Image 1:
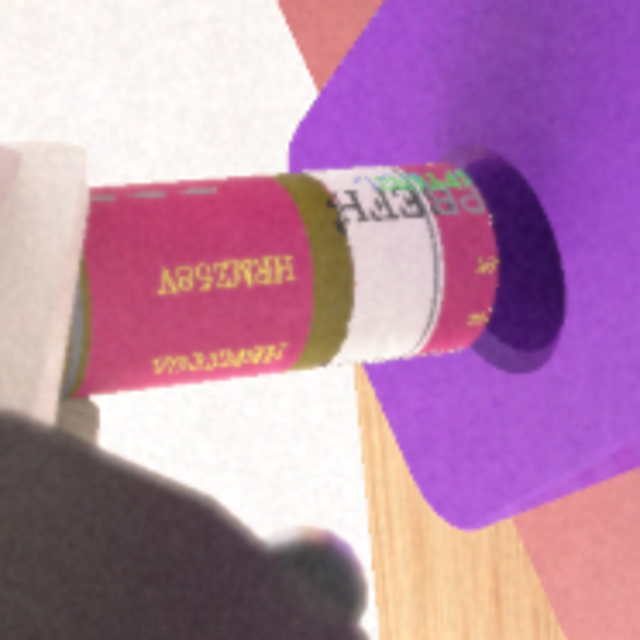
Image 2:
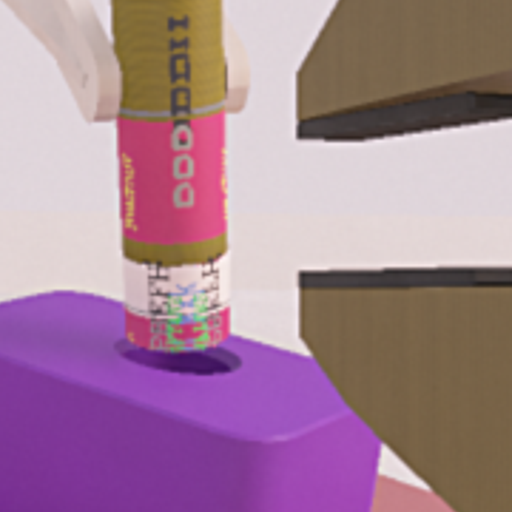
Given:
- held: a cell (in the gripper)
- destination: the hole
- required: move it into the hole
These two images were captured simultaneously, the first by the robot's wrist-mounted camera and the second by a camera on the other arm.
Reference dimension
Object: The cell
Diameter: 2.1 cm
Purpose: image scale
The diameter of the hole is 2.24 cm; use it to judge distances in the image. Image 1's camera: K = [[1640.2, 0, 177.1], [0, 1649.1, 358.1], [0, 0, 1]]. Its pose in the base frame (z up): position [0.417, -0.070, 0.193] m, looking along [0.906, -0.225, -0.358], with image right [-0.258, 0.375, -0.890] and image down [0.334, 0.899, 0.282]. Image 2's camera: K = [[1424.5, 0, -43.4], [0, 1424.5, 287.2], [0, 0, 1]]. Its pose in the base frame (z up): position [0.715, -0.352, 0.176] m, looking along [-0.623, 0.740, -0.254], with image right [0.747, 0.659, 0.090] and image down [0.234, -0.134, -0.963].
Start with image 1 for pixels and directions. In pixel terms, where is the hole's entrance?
(490, 260)
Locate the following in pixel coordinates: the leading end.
(445, 257)
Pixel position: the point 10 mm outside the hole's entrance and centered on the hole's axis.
(415, 284)
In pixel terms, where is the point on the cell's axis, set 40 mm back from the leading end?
(110, 289)
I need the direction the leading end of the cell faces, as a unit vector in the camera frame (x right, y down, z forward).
[0.91, -0.11, 0.39]
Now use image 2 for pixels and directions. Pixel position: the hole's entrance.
(177, 354)
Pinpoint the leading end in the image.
(177, 333)
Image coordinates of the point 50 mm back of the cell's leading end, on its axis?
(169, 90)
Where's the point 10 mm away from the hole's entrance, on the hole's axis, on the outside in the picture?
(184, 307)
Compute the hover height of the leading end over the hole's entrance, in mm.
4.8 mm
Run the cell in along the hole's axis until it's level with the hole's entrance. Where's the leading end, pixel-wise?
(174, 356)
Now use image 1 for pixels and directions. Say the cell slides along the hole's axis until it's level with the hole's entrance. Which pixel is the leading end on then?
(481, 246)
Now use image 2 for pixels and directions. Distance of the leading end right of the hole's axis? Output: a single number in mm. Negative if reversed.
-0.6
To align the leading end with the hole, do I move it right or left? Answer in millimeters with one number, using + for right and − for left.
0.6
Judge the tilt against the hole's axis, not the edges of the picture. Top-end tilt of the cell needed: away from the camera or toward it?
The top end needs tilting 5° away from the camera.
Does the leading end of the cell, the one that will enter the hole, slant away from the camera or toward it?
away
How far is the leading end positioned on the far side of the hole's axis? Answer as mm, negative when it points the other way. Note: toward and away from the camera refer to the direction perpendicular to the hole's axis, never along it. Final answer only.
-2.0
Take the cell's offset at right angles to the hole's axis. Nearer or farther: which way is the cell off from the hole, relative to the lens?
Nearer
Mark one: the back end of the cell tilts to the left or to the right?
left
